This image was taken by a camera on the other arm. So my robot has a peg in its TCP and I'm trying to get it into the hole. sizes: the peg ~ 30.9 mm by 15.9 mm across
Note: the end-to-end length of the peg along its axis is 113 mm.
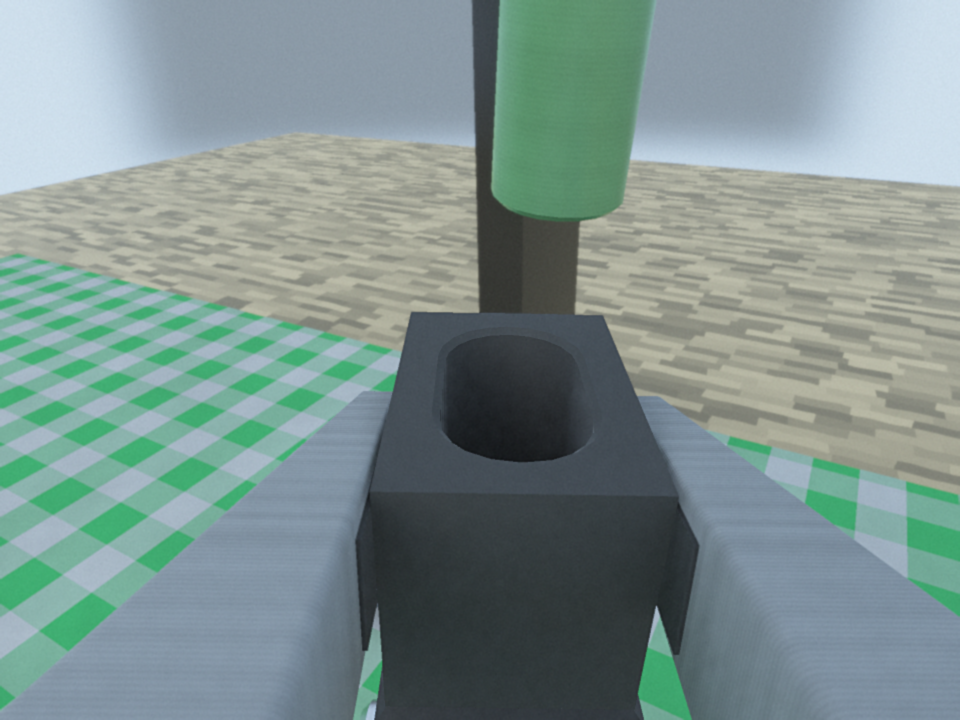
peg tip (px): (554, 178)
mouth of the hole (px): (513, 382)
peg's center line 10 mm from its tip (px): (563, 97)
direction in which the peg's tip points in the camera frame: [-0.03, 0.82, 0.57]
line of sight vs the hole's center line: 60°
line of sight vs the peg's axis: 71°
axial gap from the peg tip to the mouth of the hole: 27.0 mm
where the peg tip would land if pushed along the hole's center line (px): (541, 361)
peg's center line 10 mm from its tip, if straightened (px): (561, 95)

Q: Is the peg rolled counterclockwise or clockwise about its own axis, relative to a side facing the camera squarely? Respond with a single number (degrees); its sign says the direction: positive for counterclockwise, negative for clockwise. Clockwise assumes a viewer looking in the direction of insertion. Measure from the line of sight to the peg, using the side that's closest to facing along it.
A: +4

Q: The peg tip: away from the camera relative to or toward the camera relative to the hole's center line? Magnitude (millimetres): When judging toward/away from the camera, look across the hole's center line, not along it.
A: 7.0 mm away

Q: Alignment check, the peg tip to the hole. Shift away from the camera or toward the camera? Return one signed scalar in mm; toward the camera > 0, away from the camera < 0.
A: +7.0

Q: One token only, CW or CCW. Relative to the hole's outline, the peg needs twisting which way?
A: CCW

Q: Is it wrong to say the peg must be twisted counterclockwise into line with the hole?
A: No

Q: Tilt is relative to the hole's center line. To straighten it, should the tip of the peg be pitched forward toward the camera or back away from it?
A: The tip should be pitched forward toward the camera.

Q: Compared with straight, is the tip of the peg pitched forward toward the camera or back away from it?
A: The tip is pitched back away from the camera.

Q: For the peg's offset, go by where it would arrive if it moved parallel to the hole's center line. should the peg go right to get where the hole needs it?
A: no

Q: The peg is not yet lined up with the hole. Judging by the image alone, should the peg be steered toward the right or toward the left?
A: Toward the left

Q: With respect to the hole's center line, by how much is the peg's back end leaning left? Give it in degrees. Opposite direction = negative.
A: -1
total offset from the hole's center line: 7.9 mm
